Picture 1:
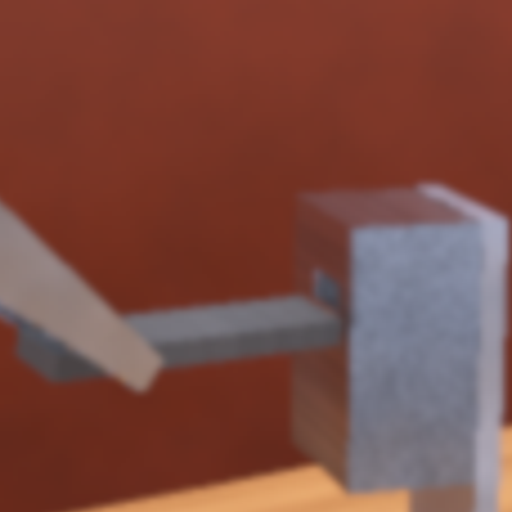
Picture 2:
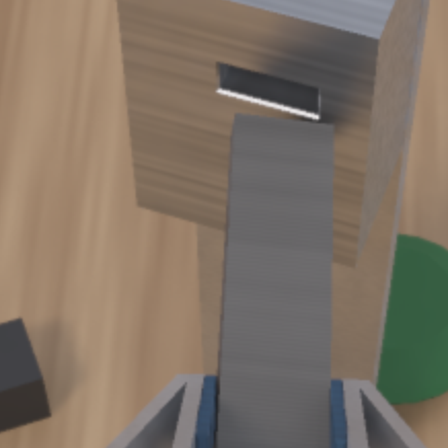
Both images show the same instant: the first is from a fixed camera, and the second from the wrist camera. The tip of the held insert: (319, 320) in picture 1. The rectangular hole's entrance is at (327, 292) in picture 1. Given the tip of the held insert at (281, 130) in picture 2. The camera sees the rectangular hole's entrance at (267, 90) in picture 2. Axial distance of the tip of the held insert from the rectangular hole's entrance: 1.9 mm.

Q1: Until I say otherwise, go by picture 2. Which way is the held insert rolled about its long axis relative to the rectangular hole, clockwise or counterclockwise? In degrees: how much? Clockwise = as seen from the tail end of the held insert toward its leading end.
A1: clockwise, 8°
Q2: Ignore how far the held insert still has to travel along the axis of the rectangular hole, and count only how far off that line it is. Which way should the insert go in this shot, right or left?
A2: It should go left.
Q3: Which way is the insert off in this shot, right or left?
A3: It's off to the right.
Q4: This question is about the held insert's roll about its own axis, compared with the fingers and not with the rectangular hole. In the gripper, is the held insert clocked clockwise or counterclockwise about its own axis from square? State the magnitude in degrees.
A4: clockwise, 8°
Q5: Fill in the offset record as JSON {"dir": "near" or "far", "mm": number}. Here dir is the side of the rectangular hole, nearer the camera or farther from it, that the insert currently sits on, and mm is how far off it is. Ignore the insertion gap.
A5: {"dir": "far", "mm": 3}
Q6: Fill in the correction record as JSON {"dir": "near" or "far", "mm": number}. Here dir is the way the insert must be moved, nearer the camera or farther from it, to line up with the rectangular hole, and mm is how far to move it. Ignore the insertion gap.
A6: {"dir": "near", "mm": 3}
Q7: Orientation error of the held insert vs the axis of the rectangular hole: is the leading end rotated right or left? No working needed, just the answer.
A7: left
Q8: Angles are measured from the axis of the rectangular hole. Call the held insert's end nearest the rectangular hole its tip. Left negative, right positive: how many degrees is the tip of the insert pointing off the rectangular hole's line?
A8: -16°
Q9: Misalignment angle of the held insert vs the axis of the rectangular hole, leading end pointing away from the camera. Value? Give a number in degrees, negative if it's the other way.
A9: 6
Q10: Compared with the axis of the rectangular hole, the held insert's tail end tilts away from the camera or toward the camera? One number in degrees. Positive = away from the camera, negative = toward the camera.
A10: -6
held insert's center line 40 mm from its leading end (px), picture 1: (91, 348)
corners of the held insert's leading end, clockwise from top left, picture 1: (300, 296), (342, 320), (338, 345), (297, 320)
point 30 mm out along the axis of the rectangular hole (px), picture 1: (139, 302)
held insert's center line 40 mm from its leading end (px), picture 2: (271, 426)
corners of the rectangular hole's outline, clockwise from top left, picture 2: (218, 63), (318, 89), (317, 117), (218, 90)
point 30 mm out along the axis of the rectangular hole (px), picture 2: (175, 294)
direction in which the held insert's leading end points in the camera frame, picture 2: [0.04, -0.86, 0.51]
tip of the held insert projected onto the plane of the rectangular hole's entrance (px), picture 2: (287, 118)
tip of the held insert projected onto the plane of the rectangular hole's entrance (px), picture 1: (331, 319)
